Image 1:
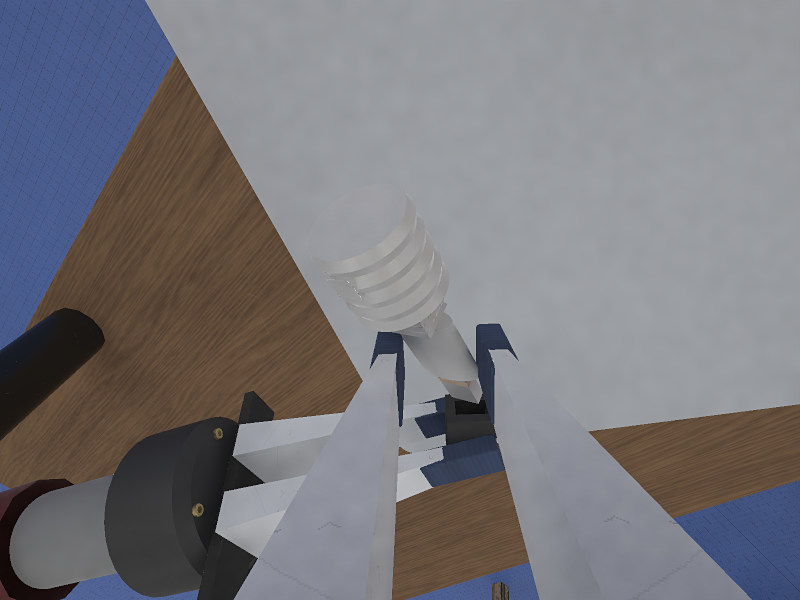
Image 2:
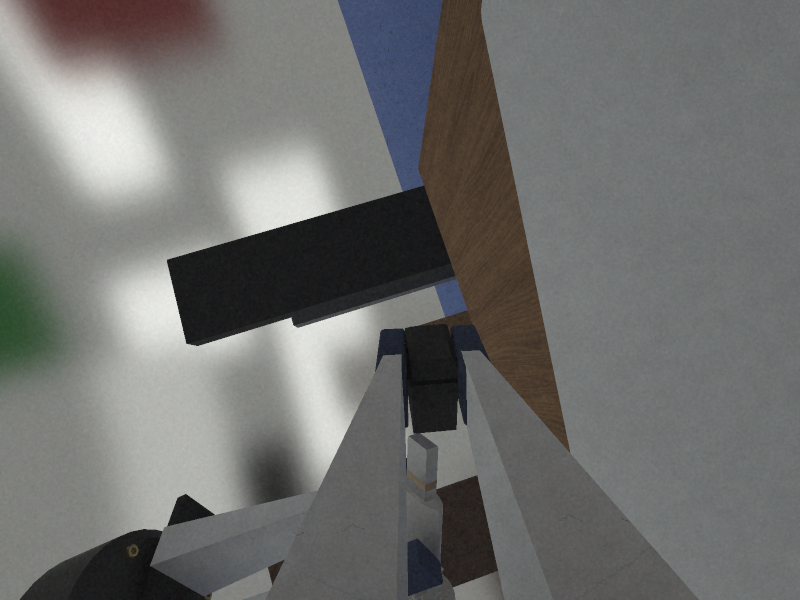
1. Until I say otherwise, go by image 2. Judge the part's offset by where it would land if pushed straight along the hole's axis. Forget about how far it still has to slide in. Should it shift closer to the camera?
No
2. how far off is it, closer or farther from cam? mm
closer, 2.4 mm
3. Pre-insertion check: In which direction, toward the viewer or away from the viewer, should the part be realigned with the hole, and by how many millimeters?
Away from the viewer, 2.4 mm
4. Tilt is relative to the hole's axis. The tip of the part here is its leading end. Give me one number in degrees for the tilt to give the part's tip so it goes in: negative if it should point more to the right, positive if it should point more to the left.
+3°
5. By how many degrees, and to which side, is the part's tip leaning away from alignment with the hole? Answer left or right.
3 degrees, right
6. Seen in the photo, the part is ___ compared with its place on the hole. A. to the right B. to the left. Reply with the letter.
B
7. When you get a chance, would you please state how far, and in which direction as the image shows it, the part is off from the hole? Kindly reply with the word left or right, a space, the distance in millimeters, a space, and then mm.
left 2.6 mm
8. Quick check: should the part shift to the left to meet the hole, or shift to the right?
It should shift to the right.
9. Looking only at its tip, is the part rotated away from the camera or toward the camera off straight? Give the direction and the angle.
Away from the camera, 20°
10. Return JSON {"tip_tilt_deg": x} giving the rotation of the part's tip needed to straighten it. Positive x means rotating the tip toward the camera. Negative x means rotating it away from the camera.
{"tip_tilt_deg": 20}
